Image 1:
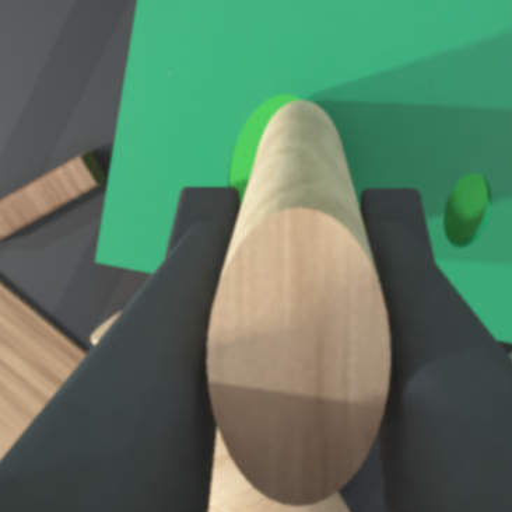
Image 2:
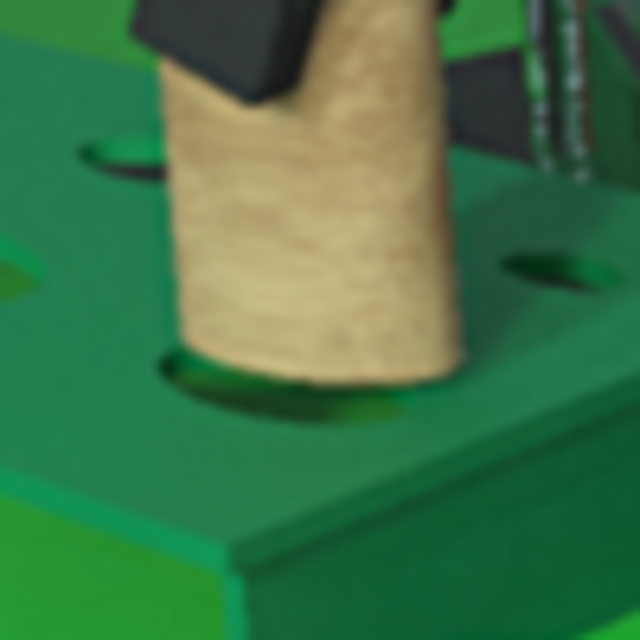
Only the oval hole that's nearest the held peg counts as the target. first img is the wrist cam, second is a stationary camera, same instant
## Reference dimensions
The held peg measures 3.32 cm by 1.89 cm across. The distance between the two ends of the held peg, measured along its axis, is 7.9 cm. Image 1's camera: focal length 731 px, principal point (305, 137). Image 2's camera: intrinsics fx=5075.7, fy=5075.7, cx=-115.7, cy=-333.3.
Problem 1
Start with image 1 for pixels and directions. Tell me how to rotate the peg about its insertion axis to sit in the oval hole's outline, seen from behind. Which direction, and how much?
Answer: Clockwise, 11 degrees
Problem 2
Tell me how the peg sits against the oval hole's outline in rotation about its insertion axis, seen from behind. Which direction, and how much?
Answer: Counterclockwise, 11 degrees
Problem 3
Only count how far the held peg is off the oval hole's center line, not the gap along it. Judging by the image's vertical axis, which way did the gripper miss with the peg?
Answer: Down
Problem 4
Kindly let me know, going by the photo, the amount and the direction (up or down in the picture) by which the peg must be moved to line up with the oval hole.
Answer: Up, 1.0 mm
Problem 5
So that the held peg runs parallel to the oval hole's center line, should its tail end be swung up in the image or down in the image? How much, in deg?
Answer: 0 deg
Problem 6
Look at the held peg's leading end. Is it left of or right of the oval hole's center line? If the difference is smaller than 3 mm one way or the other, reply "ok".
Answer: right
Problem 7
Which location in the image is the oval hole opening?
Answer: (275, 172)
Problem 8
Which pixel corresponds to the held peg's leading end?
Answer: (300, 179)
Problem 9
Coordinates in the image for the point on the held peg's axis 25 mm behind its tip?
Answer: (300, 213)
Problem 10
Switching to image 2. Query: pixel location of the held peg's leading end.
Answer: (320, 343)
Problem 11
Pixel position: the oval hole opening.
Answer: (285, 381)
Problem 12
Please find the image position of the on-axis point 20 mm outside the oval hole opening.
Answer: (271, 199)
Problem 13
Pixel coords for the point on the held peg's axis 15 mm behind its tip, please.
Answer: (309, 208)
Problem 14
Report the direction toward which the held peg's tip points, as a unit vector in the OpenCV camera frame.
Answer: [0.09, 0.97, 0.21]
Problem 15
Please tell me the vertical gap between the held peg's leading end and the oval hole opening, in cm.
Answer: 0.25 cm
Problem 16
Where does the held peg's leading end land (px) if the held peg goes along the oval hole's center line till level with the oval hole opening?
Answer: (322, 366)
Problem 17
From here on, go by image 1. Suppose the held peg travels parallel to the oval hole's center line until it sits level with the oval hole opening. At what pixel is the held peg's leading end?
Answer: (300, 176)
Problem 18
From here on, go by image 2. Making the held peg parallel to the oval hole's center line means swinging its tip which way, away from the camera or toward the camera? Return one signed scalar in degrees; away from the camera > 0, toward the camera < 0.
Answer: 0
